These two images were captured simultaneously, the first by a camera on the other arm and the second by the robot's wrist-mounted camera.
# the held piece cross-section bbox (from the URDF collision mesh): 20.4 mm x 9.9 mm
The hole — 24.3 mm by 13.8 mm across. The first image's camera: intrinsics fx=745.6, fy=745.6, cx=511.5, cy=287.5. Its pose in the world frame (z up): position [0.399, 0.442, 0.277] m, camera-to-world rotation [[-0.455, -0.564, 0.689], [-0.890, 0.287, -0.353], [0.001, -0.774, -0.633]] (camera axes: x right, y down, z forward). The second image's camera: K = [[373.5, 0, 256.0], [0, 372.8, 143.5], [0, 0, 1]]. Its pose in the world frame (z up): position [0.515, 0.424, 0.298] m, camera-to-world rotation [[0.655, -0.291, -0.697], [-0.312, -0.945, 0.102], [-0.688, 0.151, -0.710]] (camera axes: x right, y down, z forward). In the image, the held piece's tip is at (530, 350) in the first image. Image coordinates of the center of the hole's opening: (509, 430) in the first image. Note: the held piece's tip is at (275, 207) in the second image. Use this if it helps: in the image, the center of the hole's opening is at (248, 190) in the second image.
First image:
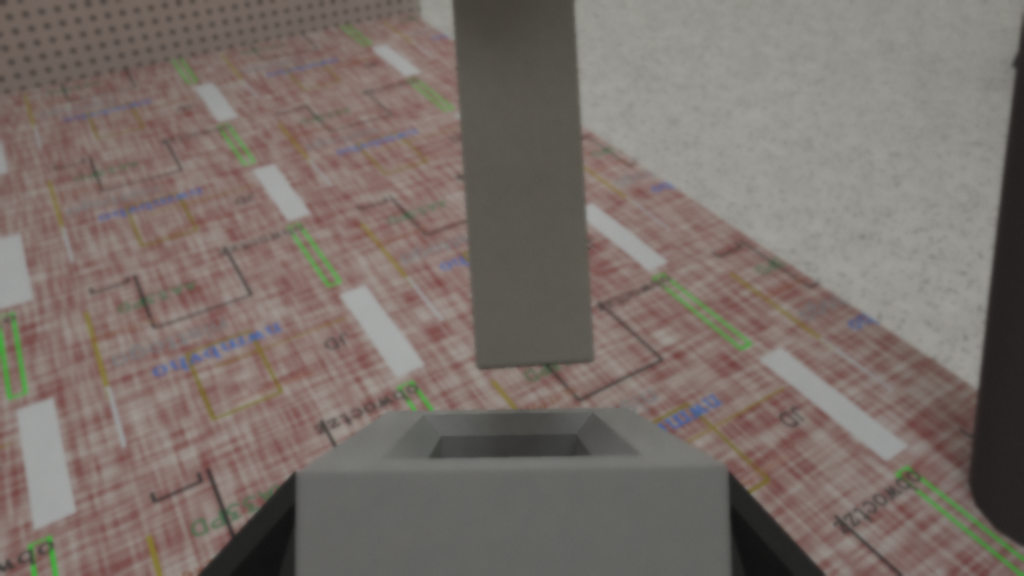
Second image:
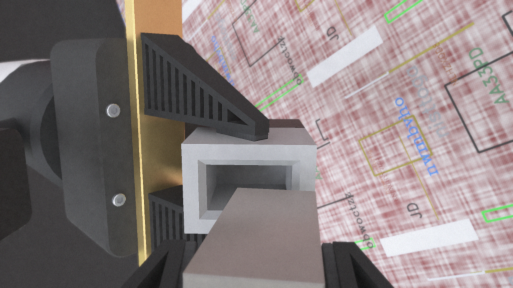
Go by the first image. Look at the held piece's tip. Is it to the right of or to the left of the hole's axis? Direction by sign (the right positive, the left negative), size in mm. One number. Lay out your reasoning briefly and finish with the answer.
Tip at (530, 350), hole at (509, 430)
Gap along the axis ≈ 6.7 mm
Pushed straight in, it lands at (531, 420)
Its miss has a component of 21.7 px to the right
Scale that way ≈ 10.97 px/mm
Offset = 21.7 / 10.97 = 2.0 mm
=> 2.0

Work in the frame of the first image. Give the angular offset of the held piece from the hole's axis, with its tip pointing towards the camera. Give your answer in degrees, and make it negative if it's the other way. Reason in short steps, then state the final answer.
Tip at (530, 350)
30 mm back along its center line: (511, 34)
If it were straight, that would be at (525, 46)
The difference has a component of 14.1 px nearer to the camera
At about 4.06 px/mm, that's 14.1 / 4.06 = 3.5 mm
Its tail end leans asin(3.5 / 30) = 7° that way, so its tip points further from the camera
=> -7

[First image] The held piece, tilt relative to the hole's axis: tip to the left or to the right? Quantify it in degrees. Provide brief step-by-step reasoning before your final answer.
Tip at (530, 350)
30 mm back along its center line: (511, 34)
If it were straight, that would be at (525, 46)
The difference has a component of 14.8 px to the left
At about 10.33 px/mm, that's 14.8 / 10.33 = 1.4 mm
Its tail end leans asin(1.4 / 30) = 3° that way, so its tip points to the right
=> 3° right

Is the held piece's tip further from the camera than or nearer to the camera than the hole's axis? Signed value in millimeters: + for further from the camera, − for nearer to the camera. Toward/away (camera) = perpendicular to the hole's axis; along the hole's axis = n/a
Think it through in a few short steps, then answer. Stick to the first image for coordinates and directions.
The first image: tip at (530, 350), hole at (509, 430)
The second image: tip at (275, 207), hole at (248, 190)
Let g be the gap along the axis, d the offset away from the first image's camera, and s the offset to the right in the first image
s ≈ 2.0 mm
In the first image it looks 7.6 mm out along the axis: 0.99 g + 0.13 d = 7.6
In the second image it looks 7.5 mm across the axis (right is positive): 1.0 d + 0.06 s = 7.5
Solving: g = 6.7 mm, d = 7.4 mm
=> 7.4

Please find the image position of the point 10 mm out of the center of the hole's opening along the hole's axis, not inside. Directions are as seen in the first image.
(508, 314)

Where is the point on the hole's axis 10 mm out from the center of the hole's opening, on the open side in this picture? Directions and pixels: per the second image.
(247, 203)

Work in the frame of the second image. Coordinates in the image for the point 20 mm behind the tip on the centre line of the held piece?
(268, 238)

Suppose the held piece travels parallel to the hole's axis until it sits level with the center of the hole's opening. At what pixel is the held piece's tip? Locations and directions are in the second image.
(274, 198)
